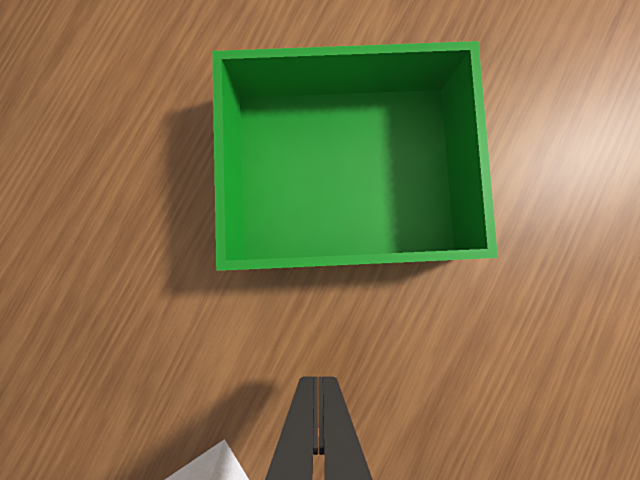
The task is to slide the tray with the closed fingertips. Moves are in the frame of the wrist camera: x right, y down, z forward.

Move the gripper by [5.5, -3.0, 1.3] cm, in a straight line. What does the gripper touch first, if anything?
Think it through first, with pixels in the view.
Path of the gripper's tip: [318, 379] to [432, 305]
Height above the table: 2.5 cm to 1.5 cm
Nothing is in the way.
Answer: Nothing

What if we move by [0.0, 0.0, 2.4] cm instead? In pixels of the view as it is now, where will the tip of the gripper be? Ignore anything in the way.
[318, 356]
